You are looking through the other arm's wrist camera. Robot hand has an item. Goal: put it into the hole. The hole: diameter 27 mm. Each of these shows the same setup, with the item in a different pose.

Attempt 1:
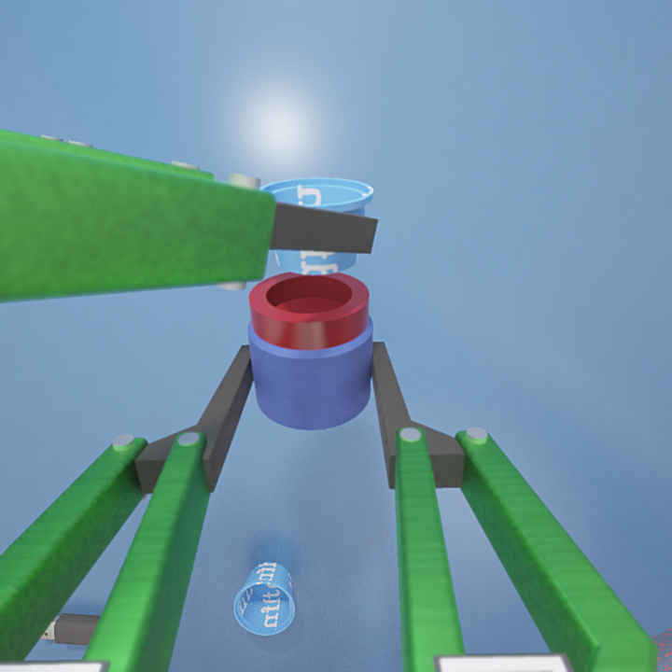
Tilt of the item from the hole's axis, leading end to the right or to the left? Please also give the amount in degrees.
0.0°

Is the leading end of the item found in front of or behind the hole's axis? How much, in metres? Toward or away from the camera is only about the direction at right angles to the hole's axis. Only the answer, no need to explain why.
0.0031 m behind

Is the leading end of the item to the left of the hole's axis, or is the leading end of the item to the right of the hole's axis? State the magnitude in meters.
0.0029 m right
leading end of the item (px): (317, 258)
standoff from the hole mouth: 0.0102 m

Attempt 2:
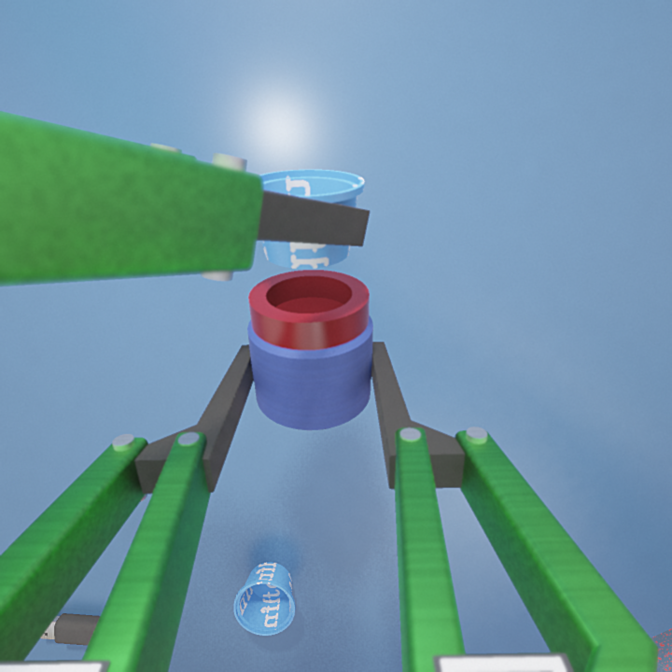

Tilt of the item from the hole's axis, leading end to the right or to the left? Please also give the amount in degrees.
0.0°

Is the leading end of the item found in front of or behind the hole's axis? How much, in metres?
0.0000 m

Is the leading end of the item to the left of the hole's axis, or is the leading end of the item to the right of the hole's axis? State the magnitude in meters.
0.0000 m
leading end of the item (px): (307, 252)
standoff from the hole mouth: 0.0133 m

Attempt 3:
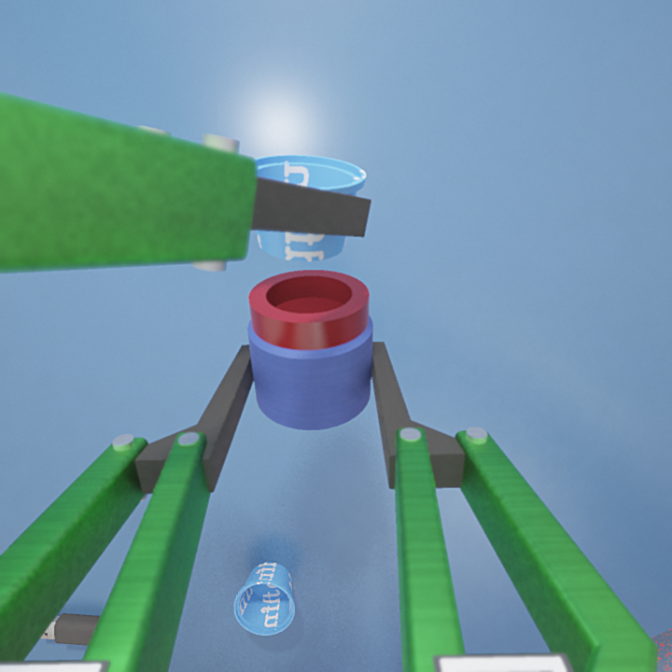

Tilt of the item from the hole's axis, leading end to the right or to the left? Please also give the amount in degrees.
4.2° left

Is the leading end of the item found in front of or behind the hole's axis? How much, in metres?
0.0015 m in front

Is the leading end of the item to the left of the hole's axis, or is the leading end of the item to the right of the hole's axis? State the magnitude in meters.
0.0015 m left
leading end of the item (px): (301, 242)
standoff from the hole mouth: 0.0169 m

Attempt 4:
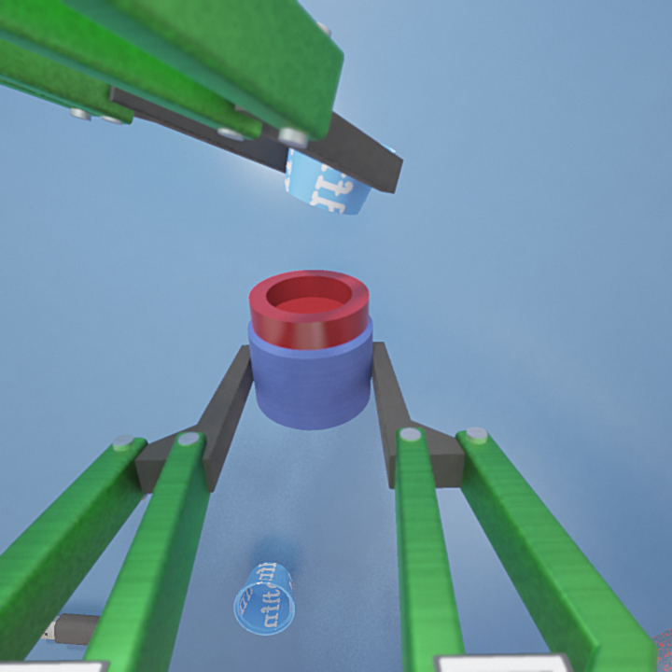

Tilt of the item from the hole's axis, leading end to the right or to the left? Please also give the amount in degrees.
19.2° left

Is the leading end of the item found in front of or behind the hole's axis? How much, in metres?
0.0164 m behind

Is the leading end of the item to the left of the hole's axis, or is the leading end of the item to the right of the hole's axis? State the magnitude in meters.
0.0052 m right
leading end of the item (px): (322, 199)
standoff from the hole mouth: 0.0246 m

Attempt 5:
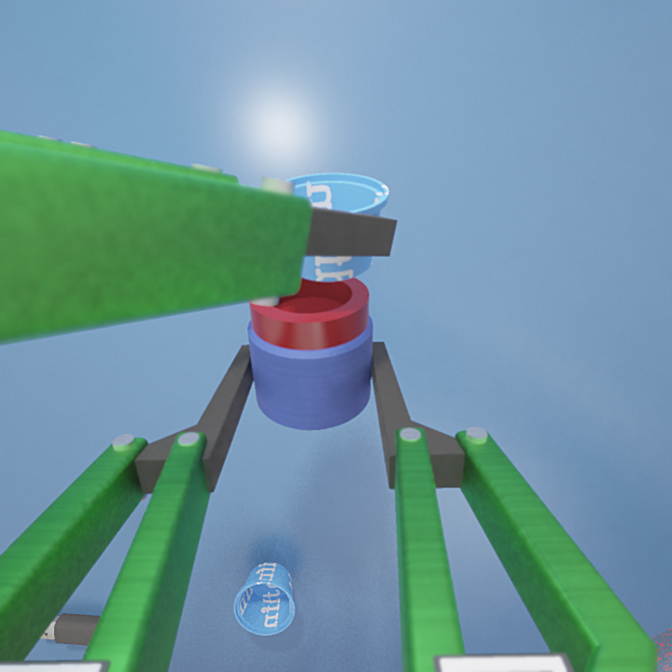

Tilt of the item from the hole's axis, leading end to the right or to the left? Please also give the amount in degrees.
1.4° right

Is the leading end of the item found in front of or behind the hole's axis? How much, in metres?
0.0020 m in front

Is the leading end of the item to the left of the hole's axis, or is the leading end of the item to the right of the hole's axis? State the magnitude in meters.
0.0066 m right
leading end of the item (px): (330, 260)
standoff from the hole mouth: 0.0115 m

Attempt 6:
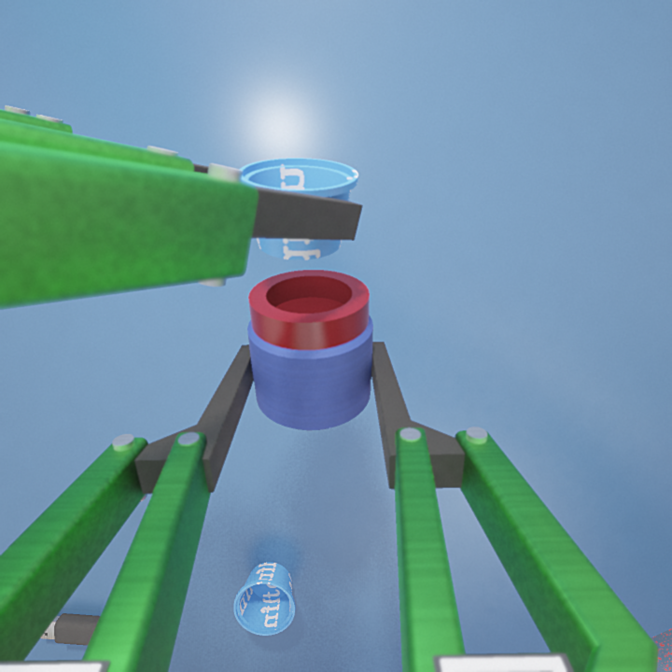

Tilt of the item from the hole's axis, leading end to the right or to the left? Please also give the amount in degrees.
1.9° left

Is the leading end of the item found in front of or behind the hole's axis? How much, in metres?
0.0033 m behind

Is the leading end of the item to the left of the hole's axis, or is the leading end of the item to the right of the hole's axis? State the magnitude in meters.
0.0021 m left
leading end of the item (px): (299, 242)
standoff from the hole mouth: 0.0154 m
